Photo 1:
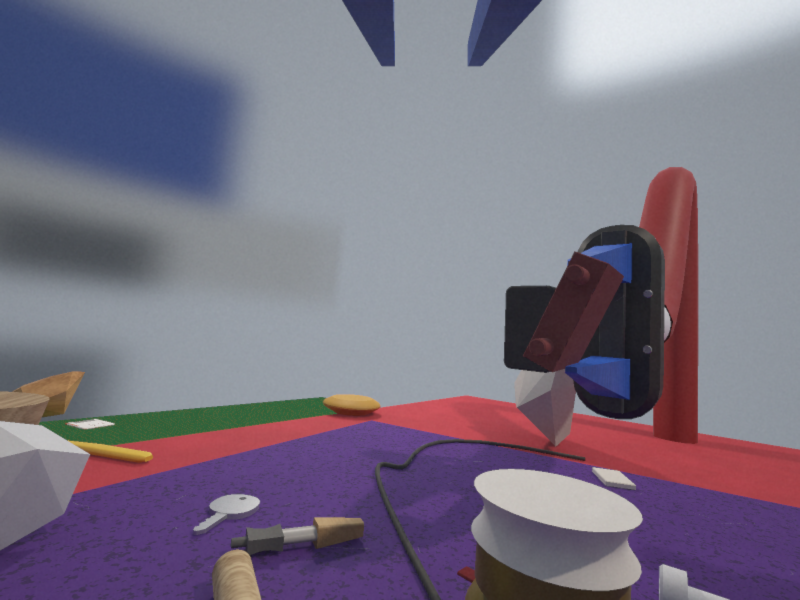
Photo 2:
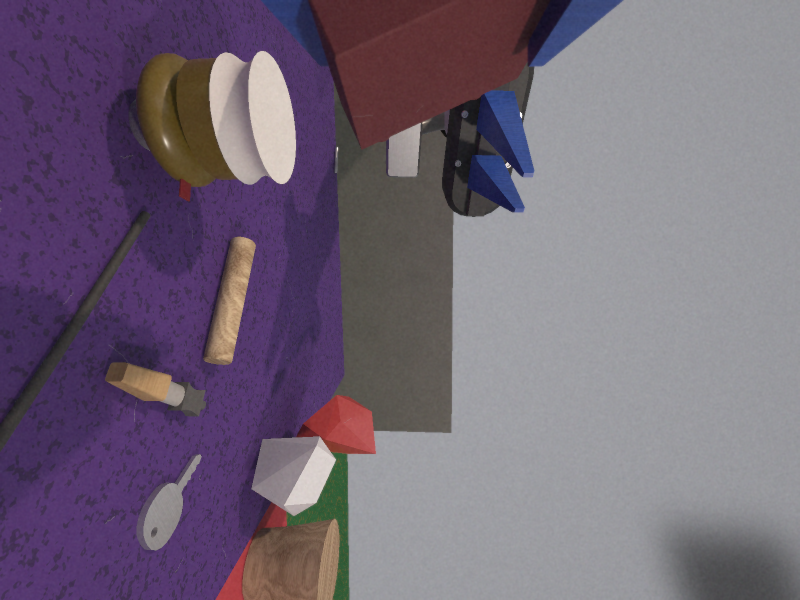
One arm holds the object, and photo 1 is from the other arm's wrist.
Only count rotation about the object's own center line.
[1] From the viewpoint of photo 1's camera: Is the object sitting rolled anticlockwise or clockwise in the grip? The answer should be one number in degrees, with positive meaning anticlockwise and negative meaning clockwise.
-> -24.3

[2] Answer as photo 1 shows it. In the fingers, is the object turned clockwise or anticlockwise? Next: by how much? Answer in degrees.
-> Clockwise, 24.3 deg

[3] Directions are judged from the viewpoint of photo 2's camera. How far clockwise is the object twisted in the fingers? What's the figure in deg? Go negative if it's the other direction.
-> -24.3

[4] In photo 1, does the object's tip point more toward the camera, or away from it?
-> Toward

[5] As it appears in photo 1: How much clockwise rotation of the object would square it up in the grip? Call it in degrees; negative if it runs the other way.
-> -24.3
